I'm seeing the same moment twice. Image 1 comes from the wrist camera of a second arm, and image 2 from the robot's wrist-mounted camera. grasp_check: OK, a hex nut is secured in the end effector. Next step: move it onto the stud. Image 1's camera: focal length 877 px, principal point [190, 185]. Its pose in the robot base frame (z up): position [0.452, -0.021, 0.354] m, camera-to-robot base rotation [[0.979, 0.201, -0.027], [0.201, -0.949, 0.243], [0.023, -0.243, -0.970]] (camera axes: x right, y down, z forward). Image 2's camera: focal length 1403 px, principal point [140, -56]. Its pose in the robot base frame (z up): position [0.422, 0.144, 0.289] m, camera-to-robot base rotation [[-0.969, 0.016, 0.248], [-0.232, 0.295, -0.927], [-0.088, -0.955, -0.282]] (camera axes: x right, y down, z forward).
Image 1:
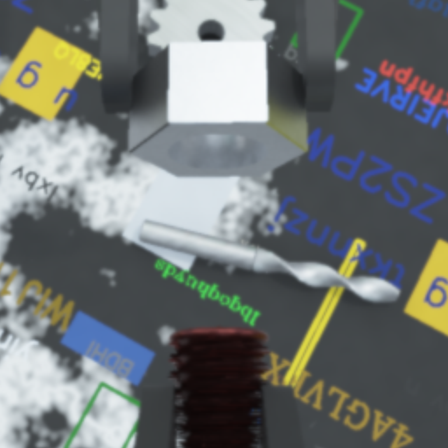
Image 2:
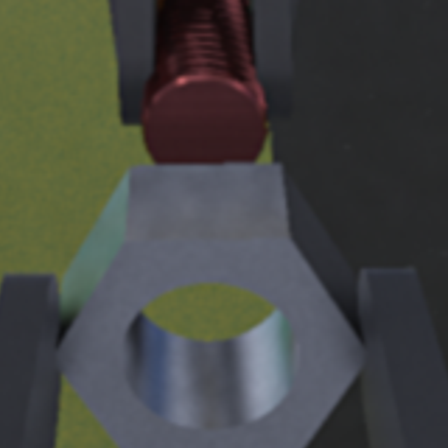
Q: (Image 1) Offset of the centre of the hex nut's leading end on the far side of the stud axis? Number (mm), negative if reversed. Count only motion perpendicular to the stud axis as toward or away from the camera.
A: 0.0
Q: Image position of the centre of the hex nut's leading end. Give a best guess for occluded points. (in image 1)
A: [217, 152]
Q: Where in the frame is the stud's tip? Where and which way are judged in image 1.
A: [218, 334]
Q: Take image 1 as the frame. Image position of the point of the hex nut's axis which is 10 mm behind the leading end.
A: [217, 97]
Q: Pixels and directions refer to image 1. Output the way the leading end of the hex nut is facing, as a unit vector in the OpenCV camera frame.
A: [0.00, 0.95, -0.31]
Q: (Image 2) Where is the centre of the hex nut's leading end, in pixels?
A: [207, 273]
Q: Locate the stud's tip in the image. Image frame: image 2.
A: [204, 132]
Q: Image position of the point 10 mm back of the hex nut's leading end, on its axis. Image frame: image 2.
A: [209, 334]
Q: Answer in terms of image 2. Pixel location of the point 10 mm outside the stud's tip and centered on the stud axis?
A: [205, 174]
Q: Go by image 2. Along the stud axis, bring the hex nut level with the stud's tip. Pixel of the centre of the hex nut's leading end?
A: [204, 132]
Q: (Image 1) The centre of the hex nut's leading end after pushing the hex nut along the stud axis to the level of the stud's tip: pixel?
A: [218, 334]
